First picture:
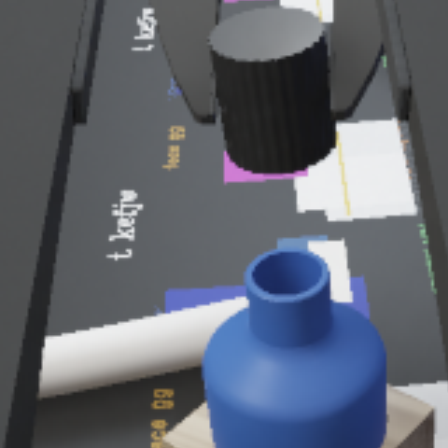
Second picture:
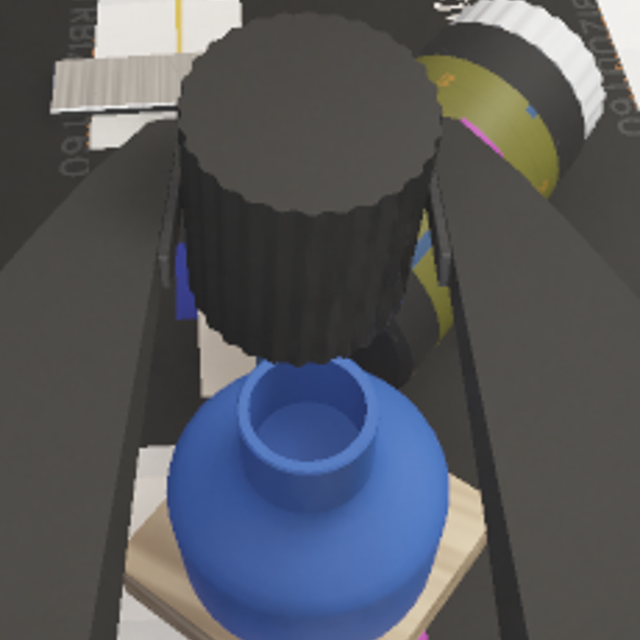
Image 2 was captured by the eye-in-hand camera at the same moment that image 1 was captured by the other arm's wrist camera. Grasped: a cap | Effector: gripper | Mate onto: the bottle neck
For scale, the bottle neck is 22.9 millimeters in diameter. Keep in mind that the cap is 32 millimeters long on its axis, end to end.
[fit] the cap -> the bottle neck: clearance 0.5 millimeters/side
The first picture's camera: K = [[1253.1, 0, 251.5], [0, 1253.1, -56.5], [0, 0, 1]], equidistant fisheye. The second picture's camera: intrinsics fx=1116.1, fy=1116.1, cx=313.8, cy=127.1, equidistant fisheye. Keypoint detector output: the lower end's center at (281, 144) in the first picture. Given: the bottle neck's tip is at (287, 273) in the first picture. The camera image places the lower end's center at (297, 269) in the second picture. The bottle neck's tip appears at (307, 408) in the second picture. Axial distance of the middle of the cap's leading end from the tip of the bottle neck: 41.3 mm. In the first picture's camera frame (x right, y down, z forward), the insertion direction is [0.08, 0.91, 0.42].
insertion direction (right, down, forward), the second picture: [0.00, 0.66, 0.75]
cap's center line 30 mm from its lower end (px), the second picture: (309, 116)
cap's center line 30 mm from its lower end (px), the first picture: (267, 39)
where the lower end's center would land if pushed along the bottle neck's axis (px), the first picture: (291, 270)

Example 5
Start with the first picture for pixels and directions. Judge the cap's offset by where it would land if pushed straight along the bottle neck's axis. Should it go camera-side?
Yes.
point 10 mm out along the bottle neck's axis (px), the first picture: (285, 244)
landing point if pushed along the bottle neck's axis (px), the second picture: (300, 413)

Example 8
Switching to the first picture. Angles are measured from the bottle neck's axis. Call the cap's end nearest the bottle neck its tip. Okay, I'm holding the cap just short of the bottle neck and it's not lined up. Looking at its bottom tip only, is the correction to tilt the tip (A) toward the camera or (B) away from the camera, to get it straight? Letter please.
B

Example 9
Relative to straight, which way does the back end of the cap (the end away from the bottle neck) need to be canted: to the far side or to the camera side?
Camera side

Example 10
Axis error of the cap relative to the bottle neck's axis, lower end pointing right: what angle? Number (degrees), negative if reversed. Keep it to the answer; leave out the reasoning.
3

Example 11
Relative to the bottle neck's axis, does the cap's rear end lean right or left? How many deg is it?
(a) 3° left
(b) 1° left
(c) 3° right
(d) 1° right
a
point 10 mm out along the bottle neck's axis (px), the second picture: (307, 378)

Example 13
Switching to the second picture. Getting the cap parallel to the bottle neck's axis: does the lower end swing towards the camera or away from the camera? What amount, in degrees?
towards, 1°
